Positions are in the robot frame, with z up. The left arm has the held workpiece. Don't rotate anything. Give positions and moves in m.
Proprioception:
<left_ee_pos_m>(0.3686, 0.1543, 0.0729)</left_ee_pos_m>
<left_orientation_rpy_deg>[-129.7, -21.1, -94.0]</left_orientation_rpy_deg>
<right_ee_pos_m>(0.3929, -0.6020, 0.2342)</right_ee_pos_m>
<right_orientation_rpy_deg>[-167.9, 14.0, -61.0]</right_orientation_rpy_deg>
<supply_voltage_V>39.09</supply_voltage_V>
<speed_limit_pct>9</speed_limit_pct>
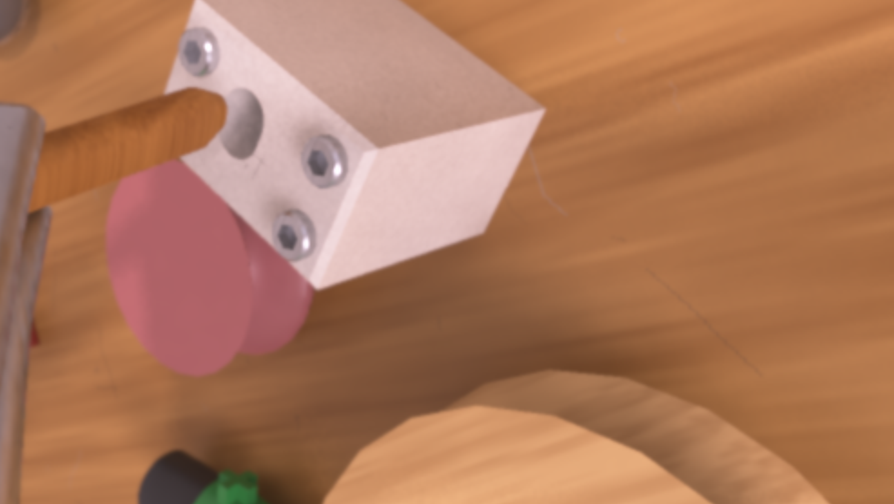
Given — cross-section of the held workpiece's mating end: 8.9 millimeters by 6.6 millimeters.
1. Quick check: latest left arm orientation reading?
[-129.7, -21.1, -94.0]
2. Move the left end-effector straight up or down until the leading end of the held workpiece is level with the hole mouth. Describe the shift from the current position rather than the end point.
(0.0000, 0.0000, -0.0029)
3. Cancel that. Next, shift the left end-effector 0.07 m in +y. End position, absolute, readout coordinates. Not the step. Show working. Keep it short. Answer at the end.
Now at (0.3686, 0.1543, 0.0729)
Move by (0.0000, 0.0700, 0.0000)
x: 0.3686 + 0.0000 = 0.3686
y: 0.1543 + 0.0700 = 0.2243
z: 0.0729 + 0.0000 = 0.0729
So: (0.3686, 0.2243, 0.0729)
